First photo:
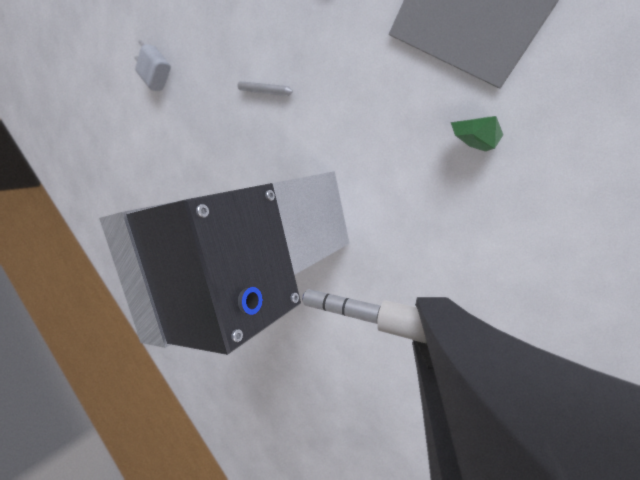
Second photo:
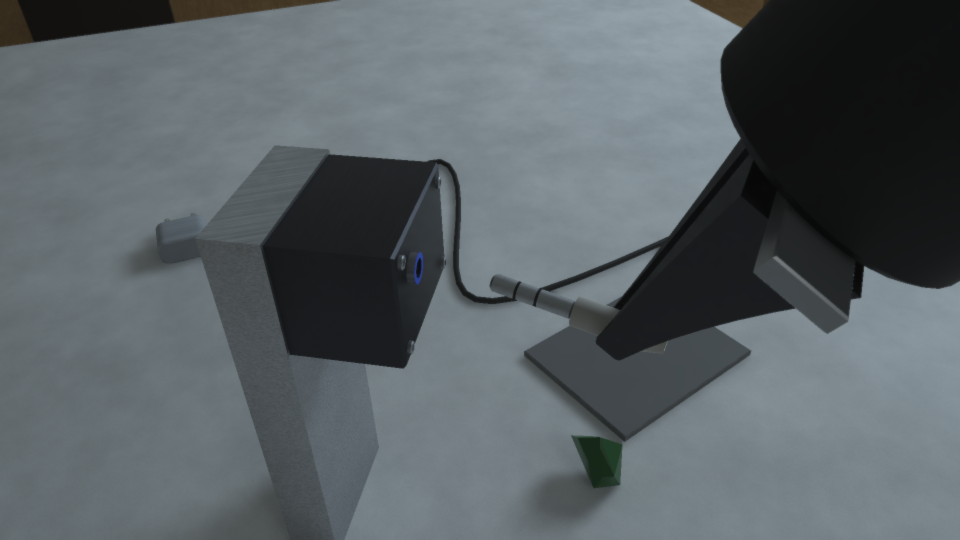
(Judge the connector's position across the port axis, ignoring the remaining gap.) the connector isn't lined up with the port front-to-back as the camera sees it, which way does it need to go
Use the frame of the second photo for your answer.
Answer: forward, toward the camera
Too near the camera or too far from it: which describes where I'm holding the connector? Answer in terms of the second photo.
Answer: Too far from it.
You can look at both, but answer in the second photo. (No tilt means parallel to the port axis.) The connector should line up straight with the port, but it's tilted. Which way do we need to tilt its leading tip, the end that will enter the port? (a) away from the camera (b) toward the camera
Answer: b
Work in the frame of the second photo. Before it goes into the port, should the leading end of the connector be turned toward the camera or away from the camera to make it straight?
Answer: toward
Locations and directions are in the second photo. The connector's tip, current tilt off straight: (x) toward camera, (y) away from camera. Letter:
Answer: y
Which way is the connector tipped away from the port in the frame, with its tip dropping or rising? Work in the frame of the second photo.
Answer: rising
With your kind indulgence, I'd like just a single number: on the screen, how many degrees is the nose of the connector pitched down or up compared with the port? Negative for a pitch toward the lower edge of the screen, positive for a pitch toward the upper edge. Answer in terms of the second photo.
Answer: +13°
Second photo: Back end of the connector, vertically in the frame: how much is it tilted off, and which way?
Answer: 13°, down
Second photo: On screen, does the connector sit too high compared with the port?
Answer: No
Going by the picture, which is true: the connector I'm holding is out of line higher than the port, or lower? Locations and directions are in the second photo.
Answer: lower
